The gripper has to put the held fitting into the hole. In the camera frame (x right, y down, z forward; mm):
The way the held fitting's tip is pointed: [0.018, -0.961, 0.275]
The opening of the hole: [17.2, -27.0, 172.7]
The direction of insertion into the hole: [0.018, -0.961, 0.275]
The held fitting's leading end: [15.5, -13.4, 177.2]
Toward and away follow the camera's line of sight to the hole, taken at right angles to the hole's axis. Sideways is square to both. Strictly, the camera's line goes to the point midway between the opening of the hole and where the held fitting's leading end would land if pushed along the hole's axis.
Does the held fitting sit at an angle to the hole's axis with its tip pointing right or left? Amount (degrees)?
0°
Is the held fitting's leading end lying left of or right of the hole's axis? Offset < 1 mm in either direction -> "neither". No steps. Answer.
left
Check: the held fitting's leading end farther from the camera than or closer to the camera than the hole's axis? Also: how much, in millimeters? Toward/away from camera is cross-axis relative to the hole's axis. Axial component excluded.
7.8 mm farther
